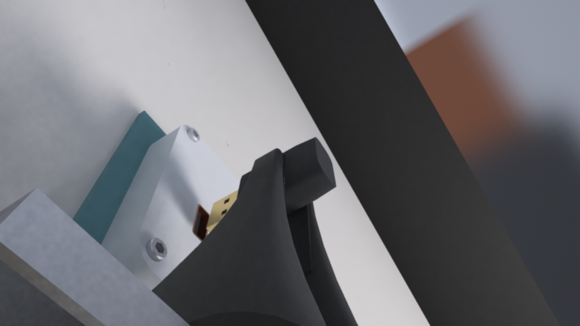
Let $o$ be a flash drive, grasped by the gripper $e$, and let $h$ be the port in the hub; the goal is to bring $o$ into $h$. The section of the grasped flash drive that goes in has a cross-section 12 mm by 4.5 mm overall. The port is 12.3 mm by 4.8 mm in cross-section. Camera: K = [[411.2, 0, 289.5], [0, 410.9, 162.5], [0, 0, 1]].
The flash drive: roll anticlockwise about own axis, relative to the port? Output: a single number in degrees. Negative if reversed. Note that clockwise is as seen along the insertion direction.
-3.2
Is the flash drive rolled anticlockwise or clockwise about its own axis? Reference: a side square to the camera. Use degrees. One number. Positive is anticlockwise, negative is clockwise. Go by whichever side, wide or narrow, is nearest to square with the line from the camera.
27.5
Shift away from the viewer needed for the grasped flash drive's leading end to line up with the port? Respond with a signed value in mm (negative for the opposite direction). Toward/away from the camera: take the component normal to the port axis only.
0.5
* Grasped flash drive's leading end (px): (214, 220)
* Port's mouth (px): (201, 223)
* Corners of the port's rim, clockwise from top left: (199, 205), (209, 215), (204, 242), (193, 232)
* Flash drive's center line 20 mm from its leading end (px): (272, 189)
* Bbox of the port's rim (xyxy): [193, 205, 209, 242]
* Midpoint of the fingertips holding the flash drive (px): (283, 176)
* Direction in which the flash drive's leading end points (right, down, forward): [-0.85, 0.46, 0.26]
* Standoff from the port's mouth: 4.1 mm
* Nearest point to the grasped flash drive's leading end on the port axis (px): (213, 217)
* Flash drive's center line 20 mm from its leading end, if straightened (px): (272, 187)
